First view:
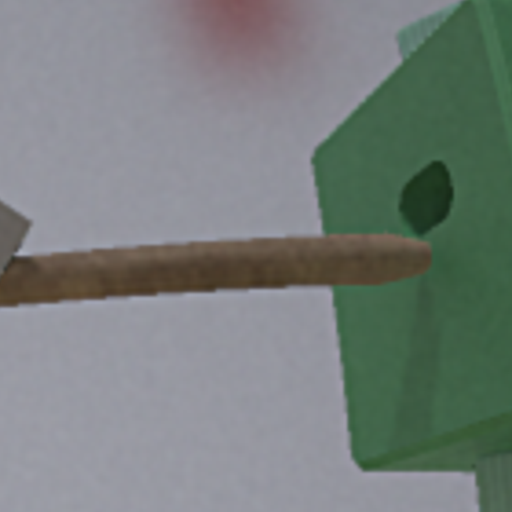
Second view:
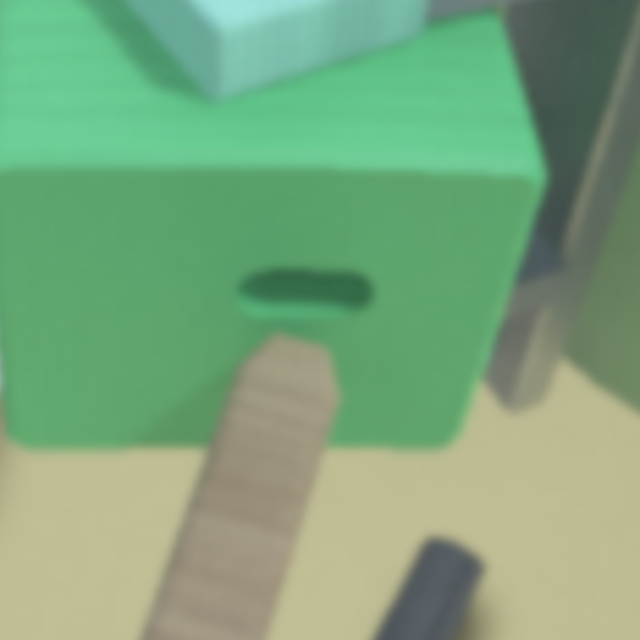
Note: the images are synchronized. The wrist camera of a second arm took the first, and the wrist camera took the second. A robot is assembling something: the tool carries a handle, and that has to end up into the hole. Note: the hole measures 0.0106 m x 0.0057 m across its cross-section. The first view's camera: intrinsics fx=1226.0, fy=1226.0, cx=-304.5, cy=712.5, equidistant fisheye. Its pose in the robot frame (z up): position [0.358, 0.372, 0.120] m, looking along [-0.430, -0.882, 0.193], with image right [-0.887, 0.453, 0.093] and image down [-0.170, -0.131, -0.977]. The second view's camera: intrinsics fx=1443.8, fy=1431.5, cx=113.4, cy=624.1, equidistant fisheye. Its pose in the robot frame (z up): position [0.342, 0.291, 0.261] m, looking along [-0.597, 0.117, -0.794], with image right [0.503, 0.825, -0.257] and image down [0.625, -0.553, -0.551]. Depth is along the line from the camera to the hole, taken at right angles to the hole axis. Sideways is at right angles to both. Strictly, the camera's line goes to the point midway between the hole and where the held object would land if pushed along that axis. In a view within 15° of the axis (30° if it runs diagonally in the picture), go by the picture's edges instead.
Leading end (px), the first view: (426, 258)
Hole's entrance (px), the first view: (425, 200)
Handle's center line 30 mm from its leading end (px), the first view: (101, 274)
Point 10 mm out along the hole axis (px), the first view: (328, 193)
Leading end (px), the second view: (299, 348)
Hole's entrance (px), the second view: (305, 294)
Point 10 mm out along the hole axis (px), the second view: (316, 398)
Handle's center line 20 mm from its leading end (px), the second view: (231, 555)
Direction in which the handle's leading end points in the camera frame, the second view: [0.31, -0.84, 0.45]
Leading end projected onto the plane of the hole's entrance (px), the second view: (298, 339)
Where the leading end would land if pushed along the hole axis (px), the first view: (435, 259)
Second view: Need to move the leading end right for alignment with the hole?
Yes
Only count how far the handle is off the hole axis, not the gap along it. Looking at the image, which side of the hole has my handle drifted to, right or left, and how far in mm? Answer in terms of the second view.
Left, 0.9 mm
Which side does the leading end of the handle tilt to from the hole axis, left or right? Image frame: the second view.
Right
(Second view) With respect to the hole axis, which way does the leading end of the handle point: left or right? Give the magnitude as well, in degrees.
Right, 18°
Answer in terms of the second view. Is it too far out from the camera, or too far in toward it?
Too far out from the camera, 5.4 mm.
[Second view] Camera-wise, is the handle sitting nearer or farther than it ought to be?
farther
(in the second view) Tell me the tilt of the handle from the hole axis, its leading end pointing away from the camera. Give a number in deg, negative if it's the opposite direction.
4
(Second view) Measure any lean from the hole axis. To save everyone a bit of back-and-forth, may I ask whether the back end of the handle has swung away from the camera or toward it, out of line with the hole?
Toward
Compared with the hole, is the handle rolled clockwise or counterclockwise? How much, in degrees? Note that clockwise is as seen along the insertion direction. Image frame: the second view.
Clockwise, 2°
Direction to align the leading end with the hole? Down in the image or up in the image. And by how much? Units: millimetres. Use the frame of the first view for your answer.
Up, 5.2 mm
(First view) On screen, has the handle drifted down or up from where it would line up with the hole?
Down
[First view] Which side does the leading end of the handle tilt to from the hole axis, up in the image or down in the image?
Up
